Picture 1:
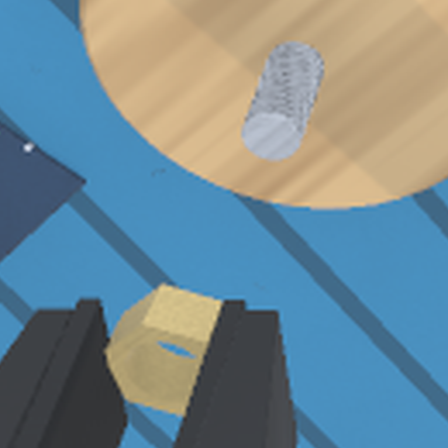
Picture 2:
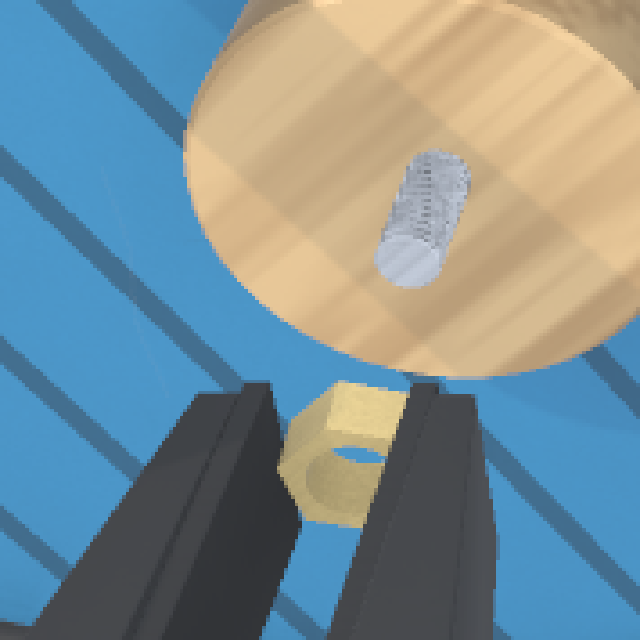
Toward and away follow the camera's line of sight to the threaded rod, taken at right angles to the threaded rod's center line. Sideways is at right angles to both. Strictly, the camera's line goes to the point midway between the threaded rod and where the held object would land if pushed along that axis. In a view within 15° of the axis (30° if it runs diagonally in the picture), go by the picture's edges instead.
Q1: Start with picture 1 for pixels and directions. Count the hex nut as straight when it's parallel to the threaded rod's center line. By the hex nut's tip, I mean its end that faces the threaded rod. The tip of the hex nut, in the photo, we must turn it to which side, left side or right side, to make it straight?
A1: left
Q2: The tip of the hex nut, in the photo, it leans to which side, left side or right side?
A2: right
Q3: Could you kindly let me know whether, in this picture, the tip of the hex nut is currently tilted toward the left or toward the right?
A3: The tip is tilted toward the right.
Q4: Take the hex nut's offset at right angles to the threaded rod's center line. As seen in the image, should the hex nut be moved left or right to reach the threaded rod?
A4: Right
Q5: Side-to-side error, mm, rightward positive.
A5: -1.5 mm
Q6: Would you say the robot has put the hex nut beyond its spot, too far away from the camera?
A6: Yes
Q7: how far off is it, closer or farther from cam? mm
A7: farther, 3.9 mm
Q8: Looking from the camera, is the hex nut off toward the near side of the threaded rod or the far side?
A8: Far side
